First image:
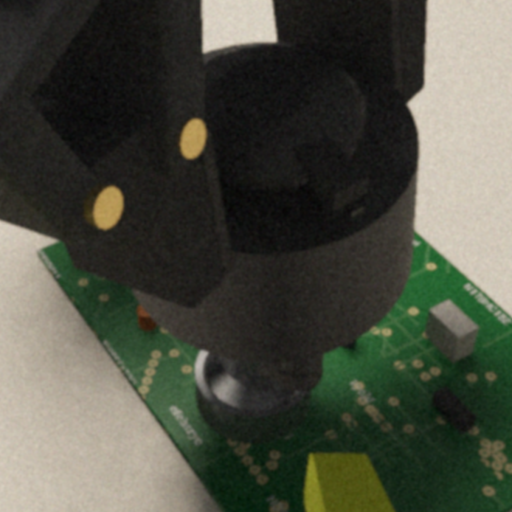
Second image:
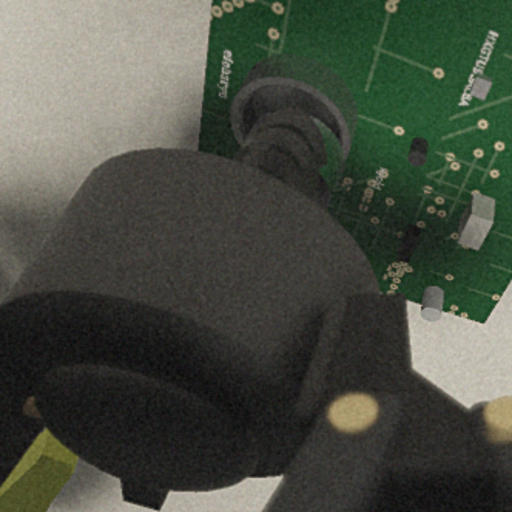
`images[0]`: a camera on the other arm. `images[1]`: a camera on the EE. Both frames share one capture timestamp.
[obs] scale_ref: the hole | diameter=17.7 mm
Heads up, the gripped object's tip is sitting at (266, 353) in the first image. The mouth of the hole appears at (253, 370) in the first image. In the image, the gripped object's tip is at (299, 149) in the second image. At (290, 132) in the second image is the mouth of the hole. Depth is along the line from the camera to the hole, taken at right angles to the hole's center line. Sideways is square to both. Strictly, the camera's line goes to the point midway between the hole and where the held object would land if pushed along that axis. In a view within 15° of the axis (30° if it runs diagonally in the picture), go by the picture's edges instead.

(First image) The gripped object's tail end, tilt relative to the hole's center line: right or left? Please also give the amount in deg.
left, 1°

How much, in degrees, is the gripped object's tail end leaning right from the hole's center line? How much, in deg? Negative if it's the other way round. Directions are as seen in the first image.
-1

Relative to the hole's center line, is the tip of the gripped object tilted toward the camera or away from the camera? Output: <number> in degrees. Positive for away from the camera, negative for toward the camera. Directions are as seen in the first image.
6

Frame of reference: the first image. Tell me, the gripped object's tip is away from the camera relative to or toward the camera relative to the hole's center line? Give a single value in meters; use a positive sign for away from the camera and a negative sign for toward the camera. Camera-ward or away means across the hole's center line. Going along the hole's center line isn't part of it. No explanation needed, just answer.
0.0012
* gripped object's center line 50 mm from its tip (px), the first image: (266, 162)
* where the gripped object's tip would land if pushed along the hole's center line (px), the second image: (304, 138)
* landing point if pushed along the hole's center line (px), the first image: (265, 365)

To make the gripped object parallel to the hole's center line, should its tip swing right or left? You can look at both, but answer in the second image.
left

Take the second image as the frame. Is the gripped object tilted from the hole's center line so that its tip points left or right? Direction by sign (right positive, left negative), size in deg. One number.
4
